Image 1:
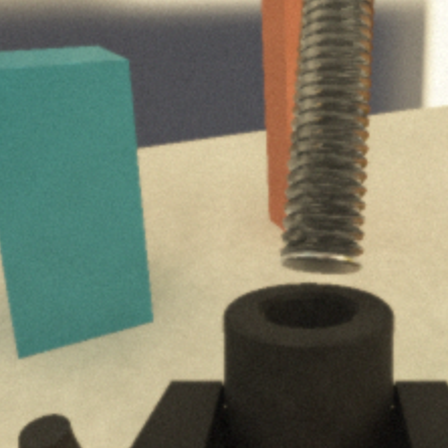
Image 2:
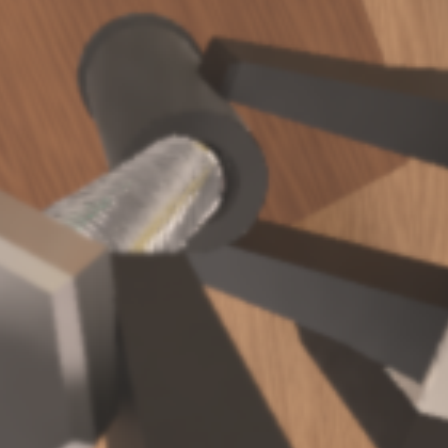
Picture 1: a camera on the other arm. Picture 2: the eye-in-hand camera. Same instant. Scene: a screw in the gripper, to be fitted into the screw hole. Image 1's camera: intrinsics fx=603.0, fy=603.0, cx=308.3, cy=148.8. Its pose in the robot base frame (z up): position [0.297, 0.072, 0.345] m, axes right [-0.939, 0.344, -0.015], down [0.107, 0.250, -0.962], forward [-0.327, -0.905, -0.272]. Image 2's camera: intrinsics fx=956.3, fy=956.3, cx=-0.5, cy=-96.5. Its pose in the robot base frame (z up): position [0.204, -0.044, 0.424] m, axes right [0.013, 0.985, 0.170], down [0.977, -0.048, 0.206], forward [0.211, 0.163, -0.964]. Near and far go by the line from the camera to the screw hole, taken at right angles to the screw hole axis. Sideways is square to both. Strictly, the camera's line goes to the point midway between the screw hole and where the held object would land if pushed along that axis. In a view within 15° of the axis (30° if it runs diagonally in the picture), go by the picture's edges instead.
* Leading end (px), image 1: (320, 267)
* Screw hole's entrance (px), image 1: (308, 308)
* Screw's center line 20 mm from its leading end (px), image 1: (329, 133)
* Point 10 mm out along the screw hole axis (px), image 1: (308, 234)
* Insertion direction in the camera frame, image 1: [0.00, 1.00, 0.09]
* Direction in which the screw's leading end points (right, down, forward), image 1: [-0.07, 0.93, -0.35]
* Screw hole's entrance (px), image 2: (192, 183)
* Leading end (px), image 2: (181, 179)
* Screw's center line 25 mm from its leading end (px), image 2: (135, 217)
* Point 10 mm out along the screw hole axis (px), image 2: (207, 214)
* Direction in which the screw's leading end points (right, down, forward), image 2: [0.39, 0.09, 0.92]
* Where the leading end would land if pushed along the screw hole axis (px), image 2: (175, 165)
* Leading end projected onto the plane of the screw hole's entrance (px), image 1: (320, 299)

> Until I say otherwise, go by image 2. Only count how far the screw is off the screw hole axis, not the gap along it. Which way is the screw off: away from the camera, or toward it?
toward

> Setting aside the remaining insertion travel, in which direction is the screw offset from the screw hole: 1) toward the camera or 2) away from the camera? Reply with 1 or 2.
1

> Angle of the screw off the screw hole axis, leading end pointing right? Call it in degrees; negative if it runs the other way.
15

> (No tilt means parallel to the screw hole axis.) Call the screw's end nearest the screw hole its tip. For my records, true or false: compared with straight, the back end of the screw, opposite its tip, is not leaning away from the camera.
True

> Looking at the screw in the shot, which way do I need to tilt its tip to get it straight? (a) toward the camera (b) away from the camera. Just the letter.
a

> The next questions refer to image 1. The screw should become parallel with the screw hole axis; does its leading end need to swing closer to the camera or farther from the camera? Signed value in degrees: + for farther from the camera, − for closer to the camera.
26

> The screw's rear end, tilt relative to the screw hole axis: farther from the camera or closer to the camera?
Farther
